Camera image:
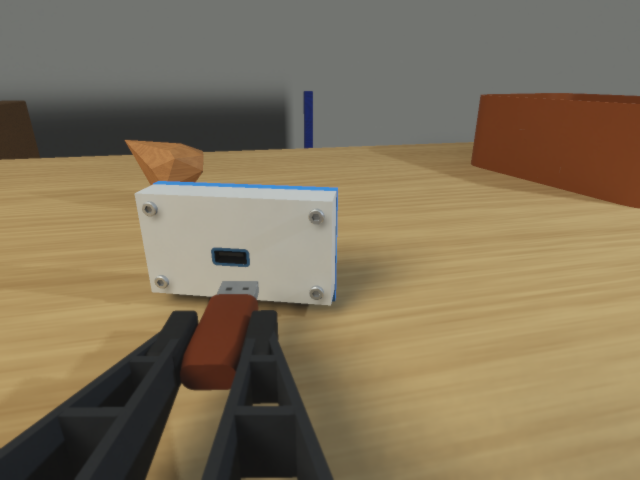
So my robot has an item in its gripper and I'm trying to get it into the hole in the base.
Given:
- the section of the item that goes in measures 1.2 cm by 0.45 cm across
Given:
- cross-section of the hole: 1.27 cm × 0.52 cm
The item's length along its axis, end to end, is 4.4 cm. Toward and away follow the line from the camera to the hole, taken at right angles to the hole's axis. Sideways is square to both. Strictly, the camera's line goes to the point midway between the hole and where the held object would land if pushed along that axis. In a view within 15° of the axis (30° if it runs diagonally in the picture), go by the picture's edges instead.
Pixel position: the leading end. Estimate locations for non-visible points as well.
[240, 286]
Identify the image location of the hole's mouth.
[230, 257]
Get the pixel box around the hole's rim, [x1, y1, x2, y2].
[213, 250, 247, 264]
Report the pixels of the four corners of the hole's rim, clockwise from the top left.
[213, 250], [246, 252], [247, 264], [215, 262]
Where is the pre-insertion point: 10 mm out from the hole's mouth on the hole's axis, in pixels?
[221, 268]
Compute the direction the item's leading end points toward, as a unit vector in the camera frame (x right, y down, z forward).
[-0.01, -0.37, 0.93]
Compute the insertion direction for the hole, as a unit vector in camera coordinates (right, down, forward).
[0.14, -0.37, 0.92]
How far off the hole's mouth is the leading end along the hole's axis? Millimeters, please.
19.1 mm
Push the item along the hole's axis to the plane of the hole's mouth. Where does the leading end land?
[256, 262]
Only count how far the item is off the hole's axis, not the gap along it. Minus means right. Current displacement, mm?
-9.1 mm
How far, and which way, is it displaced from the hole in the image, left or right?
9.1 mm right
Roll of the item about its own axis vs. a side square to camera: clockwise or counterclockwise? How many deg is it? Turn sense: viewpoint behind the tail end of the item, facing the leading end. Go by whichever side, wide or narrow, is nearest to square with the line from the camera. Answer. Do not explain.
counterclockwise, 21°
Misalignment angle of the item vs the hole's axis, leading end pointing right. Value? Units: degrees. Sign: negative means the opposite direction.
-7
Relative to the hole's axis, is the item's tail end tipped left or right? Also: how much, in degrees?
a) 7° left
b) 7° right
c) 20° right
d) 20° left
b
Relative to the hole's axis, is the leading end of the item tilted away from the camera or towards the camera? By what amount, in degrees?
away, 5°
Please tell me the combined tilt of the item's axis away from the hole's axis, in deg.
9°
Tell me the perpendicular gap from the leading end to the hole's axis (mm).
10.3 mm
